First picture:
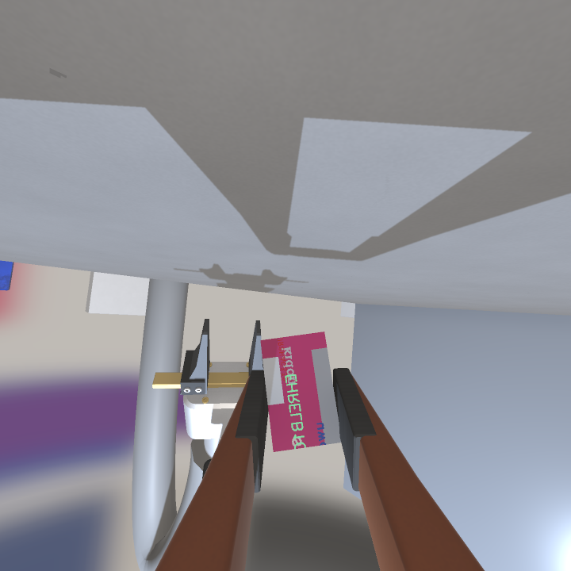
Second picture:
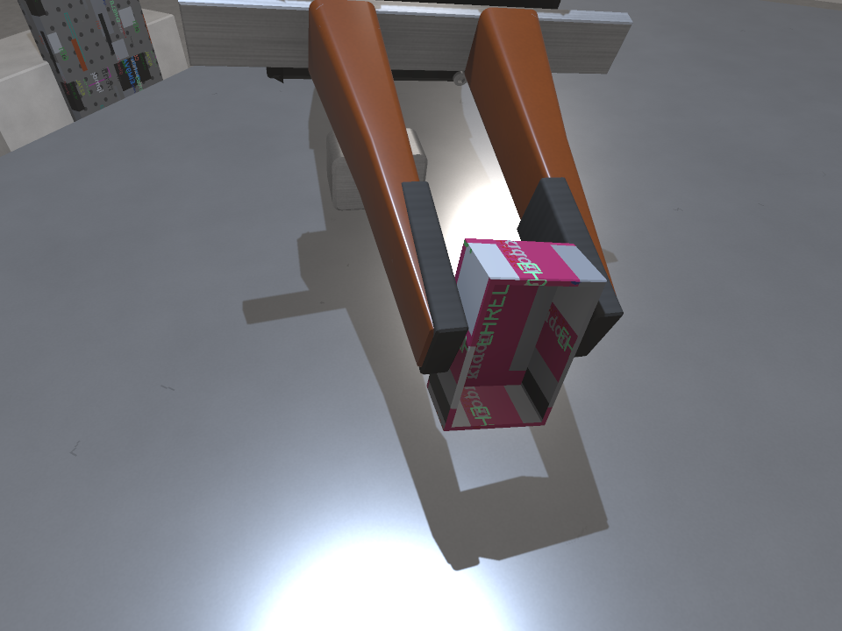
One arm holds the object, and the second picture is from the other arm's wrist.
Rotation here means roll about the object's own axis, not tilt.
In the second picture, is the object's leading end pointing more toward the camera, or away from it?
toward
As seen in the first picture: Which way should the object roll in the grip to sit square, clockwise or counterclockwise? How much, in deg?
6° clockwise
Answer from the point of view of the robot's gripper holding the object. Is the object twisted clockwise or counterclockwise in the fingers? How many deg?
6° counterclockwise
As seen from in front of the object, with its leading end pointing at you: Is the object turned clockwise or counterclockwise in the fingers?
clockwise
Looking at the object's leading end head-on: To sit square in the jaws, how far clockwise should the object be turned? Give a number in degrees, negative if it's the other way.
-6
